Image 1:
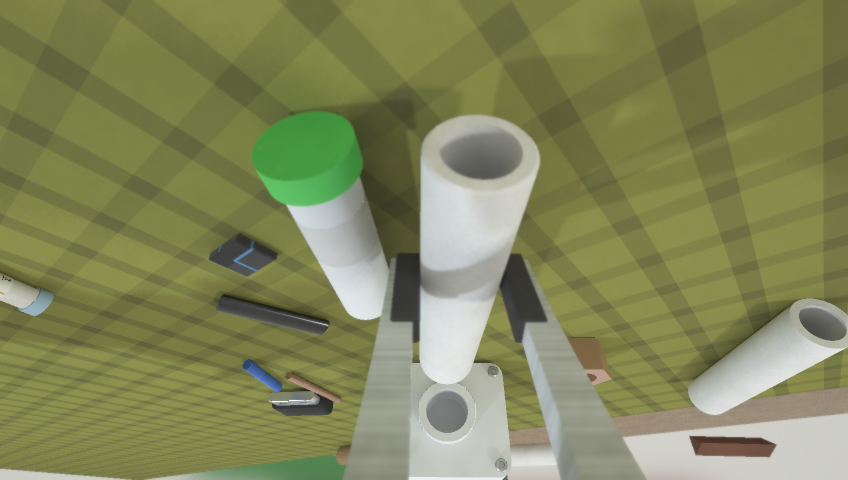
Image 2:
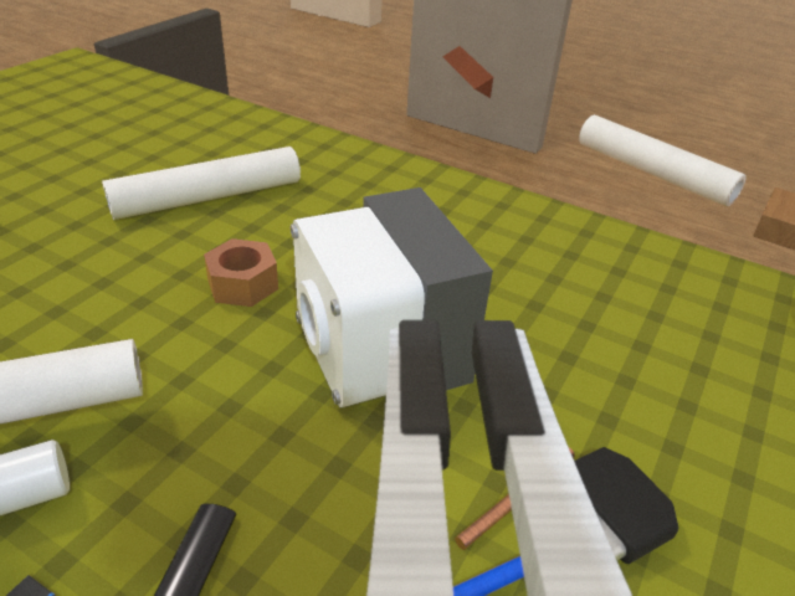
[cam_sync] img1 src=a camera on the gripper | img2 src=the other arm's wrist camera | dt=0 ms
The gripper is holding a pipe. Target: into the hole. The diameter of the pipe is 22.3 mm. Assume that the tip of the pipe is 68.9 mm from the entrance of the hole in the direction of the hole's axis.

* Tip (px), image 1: (446, 356)
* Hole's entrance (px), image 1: (447, 410)
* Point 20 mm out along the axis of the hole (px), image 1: (446, 400)
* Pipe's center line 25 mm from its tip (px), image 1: (450, 333)
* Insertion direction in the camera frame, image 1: [0.05, 0.59, 0.80]
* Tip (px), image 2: (137, 367)
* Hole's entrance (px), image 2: (308, 319)
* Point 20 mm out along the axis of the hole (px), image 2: (260, 329)
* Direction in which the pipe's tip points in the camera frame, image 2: [0.94, -0.17, 0.29]
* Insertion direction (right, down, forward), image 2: [0.92, -0.21, 0.33]
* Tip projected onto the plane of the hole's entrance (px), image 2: (308, 327)
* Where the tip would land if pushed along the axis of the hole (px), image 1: (446, 400)
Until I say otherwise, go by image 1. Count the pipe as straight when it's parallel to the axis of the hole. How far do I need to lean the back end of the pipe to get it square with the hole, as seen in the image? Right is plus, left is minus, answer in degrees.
-3.6°
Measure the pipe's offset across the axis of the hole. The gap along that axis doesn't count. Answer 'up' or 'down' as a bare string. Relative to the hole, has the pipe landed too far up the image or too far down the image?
up
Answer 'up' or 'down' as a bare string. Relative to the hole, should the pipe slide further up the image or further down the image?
down
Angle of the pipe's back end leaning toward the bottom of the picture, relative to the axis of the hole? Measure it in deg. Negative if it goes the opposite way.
+0.4
